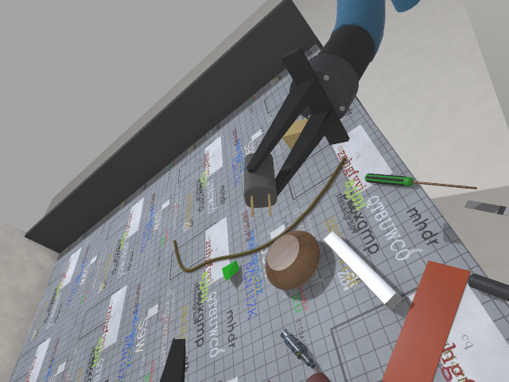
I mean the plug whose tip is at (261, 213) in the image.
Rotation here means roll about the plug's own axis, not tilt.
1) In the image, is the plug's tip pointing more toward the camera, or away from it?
toward
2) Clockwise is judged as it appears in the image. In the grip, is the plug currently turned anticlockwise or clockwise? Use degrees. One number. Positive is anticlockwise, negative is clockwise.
-26.4
